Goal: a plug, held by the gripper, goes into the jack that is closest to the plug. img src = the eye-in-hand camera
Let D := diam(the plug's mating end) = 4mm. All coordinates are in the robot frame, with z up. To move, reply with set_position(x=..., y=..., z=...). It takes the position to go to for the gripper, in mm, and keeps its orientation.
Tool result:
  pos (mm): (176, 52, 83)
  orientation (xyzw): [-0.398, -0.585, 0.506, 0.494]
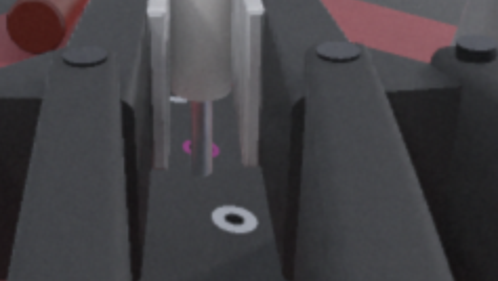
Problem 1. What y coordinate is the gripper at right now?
52
